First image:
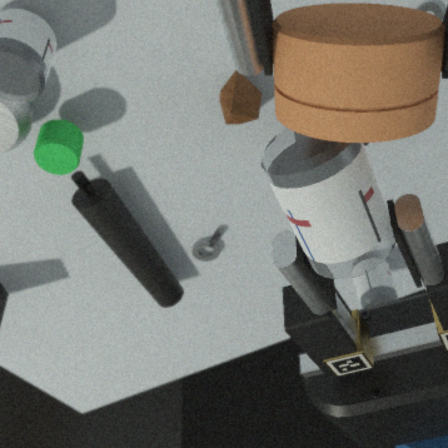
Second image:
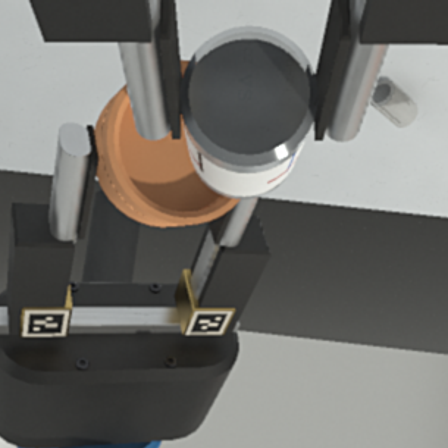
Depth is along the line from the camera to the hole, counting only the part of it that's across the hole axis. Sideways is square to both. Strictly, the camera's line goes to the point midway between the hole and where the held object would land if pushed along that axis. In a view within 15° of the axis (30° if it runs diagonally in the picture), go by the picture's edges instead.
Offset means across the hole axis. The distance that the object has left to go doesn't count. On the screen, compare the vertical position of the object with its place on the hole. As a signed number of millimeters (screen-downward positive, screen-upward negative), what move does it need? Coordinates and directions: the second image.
-6.2 mm
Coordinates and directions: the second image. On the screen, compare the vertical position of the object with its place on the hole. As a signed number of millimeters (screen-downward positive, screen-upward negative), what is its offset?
+6.2 mm
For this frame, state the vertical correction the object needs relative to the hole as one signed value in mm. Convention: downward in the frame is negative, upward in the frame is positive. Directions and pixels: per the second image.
+6.2 mm
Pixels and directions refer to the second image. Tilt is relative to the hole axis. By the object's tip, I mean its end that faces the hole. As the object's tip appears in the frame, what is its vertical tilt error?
Tip tilted down
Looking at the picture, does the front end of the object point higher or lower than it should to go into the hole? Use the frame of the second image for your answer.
lower
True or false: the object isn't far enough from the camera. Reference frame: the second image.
False
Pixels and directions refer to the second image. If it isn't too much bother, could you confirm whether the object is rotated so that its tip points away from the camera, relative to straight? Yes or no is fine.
Yes
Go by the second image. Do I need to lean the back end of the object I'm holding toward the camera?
No.
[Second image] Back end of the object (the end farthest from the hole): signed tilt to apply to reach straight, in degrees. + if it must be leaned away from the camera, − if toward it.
17°
